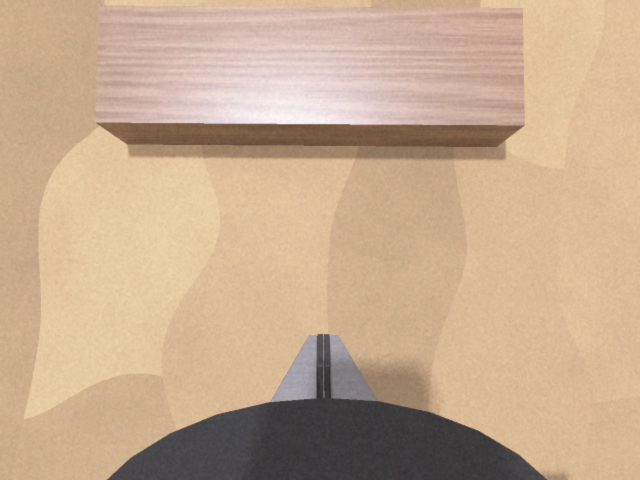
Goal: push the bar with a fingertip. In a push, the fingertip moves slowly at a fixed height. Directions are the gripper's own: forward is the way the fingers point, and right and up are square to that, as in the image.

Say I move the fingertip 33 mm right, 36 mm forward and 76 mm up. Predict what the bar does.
It slides, and turns counterclockwise by about 20° (seen from above).

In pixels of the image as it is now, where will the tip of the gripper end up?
(430, 67)

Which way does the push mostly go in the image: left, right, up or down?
up

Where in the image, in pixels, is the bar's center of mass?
(311, 80)
